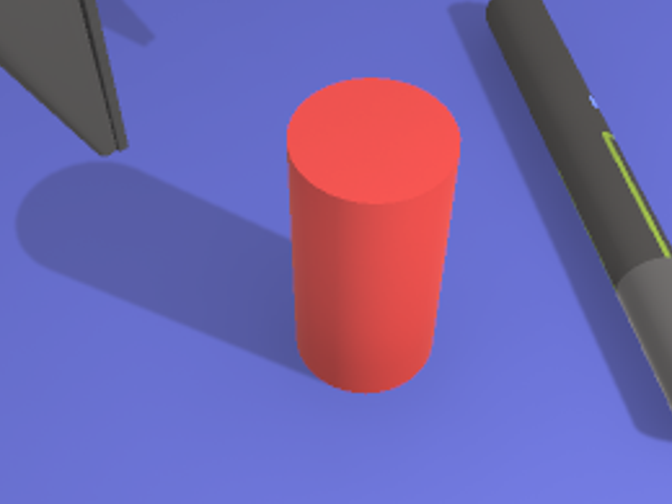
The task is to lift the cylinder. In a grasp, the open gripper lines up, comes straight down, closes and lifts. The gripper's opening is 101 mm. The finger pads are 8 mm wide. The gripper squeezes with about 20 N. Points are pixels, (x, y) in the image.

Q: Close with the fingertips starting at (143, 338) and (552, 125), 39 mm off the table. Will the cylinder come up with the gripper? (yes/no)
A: yes
